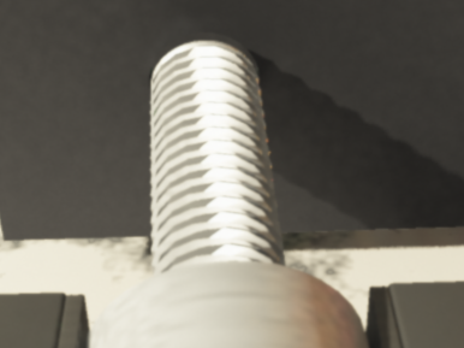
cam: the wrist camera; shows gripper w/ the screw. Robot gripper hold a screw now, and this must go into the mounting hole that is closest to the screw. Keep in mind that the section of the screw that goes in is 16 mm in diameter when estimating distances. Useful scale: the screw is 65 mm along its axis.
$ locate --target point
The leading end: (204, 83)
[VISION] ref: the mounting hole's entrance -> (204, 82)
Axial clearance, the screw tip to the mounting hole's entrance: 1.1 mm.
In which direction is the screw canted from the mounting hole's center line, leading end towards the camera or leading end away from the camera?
towards
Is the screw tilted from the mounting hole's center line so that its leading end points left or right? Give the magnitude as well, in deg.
2° left
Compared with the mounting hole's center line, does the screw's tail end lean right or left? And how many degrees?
2° right
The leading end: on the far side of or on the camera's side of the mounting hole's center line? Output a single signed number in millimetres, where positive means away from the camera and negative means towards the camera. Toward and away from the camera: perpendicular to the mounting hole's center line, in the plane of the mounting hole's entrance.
-0.5
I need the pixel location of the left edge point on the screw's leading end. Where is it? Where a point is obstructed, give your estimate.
(154, 84)
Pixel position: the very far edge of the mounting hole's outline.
(204, 129)
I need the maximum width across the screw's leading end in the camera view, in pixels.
99
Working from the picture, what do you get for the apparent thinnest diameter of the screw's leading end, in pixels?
79
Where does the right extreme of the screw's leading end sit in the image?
(253, 81)
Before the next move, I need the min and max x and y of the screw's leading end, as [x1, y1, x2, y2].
[154, 41, 253, 121]
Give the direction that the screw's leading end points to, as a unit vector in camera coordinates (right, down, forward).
[-0.03, -0.67, 0.74]
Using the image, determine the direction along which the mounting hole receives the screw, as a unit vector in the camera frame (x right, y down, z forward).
[0.02, -0.58, 0.82]
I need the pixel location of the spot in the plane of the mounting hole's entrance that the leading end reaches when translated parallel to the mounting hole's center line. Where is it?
(204, 79)
